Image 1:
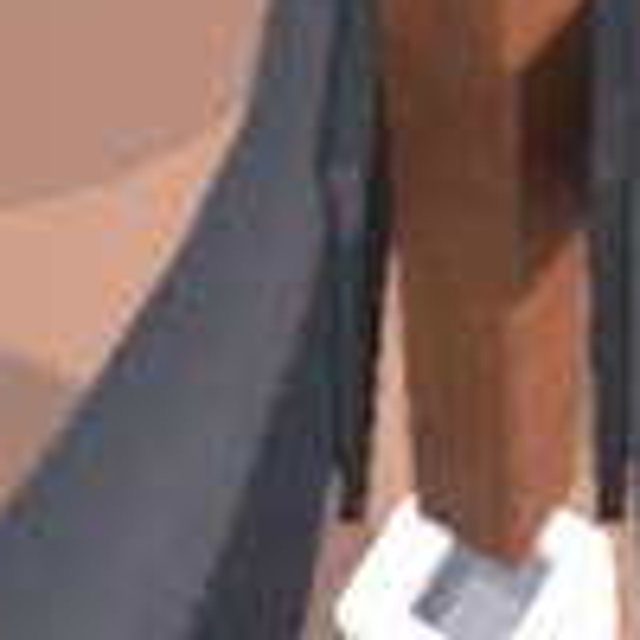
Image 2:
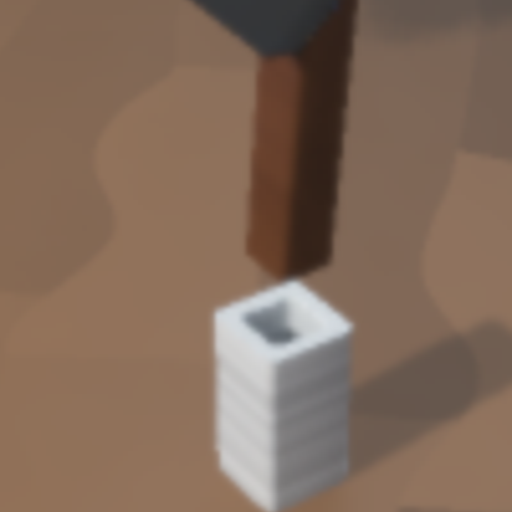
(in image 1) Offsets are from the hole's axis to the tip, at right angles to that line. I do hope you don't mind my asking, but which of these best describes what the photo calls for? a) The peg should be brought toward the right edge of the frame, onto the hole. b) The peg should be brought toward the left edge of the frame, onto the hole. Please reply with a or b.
b
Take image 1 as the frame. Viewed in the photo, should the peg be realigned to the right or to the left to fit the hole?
Left
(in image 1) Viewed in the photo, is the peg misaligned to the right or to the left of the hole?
Right
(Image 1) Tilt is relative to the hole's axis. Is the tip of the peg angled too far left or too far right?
Too far left
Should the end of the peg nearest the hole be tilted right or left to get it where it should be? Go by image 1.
right
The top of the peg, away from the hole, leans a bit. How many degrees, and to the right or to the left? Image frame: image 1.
3° to the right
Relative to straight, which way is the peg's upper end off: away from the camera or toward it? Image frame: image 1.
Its upper end is off away from the camera.
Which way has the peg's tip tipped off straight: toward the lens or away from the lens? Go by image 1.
Toward the lens, by 4°.
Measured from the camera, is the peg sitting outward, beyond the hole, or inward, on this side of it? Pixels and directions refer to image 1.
Outward
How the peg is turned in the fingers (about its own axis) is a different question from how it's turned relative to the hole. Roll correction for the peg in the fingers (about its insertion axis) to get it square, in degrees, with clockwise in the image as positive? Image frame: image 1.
-30°
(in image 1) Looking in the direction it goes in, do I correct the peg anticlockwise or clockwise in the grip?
anticlockwise
